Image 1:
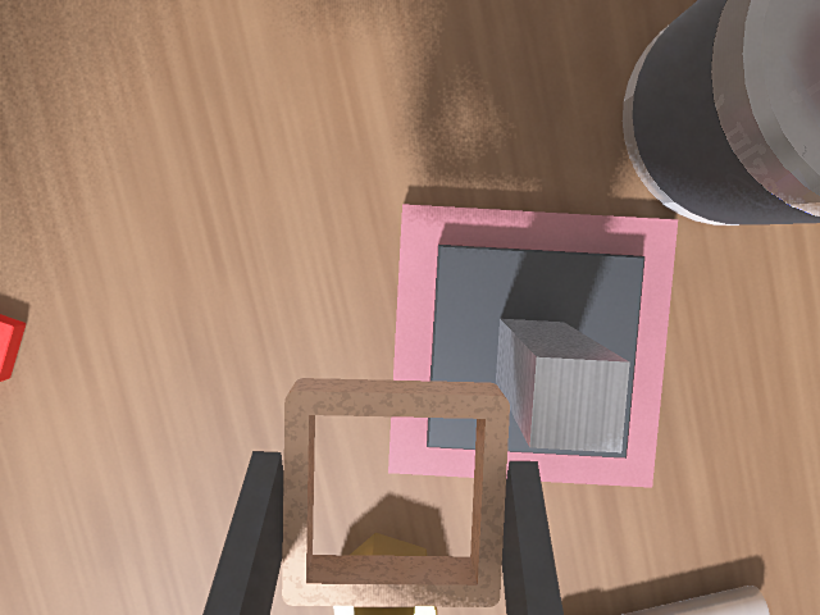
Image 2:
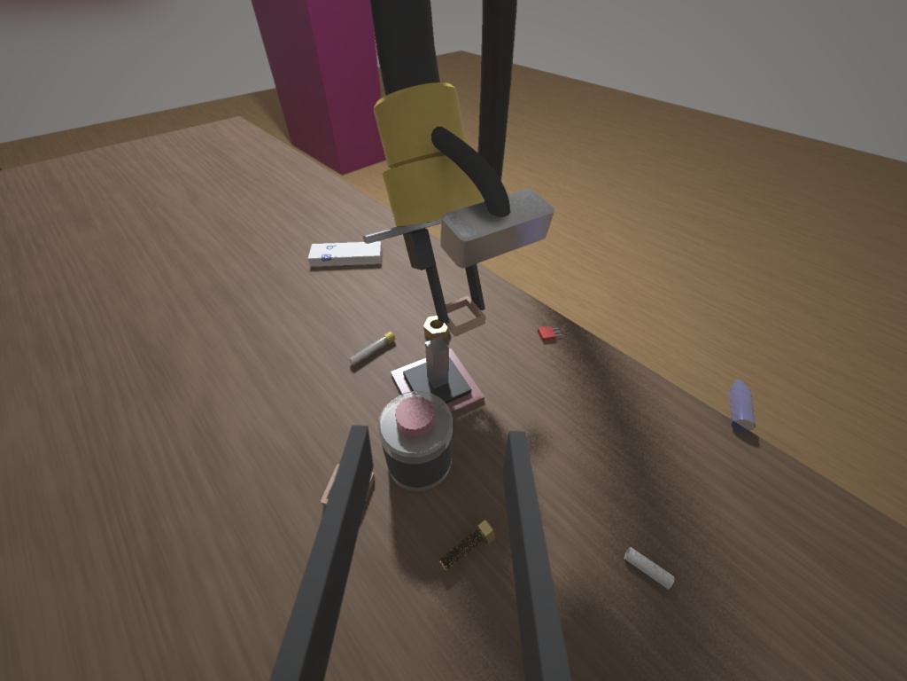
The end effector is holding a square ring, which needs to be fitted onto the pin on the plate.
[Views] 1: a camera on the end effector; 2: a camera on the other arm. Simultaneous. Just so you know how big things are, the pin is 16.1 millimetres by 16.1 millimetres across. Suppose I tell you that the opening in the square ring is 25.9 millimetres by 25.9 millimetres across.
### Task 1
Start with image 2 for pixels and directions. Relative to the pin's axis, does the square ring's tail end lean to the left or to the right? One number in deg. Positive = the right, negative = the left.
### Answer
-2.5

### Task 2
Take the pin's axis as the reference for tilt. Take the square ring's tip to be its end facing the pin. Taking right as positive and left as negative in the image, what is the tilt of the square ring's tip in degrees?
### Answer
2.5°

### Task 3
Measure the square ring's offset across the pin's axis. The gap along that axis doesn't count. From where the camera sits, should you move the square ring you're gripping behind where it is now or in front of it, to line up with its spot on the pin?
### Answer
In front

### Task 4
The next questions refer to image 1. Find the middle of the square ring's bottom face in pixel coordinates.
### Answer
(394, 479)

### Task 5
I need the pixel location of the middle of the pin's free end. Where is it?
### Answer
(579, 405)

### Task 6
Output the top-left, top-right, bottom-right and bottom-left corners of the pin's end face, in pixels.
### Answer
(536, 357), (629, 362), (621, 452), (529, 447)

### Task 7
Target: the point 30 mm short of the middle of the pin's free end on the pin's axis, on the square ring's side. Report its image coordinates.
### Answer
(635, 465)

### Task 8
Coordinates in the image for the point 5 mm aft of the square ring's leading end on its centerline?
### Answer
(394, 491)

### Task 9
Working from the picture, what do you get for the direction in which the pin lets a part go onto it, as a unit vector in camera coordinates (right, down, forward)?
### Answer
[0.00, -0.11, 0.99]

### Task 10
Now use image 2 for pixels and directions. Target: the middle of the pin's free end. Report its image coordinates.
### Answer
(437, 345)

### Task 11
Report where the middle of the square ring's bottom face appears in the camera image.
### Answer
(461, 319)

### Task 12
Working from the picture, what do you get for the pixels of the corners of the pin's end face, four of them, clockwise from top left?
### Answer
(425, 342), (441, 336), (449, 348), (432, 354)

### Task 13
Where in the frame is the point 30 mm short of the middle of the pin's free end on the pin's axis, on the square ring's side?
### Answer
(436, 321)

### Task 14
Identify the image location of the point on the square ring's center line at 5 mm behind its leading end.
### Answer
(461, 315)

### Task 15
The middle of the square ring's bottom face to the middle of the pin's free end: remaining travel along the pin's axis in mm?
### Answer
8.8 mm

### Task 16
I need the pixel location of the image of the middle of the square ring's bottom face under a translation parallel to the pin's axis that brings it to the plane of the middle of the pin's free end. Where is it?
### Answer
(461, 325)

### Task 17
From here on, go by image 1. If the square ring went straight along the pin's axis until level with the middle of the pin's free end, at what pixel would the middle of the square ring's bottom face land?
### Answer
(396, 461)

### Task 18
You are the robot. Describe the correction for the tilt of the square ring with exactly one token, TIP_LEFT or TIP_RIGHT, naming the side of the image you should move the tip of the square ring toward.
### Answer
TIP_RIGHT

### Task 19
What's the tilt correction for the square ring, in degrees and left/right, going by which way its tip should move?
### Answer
2.6° right
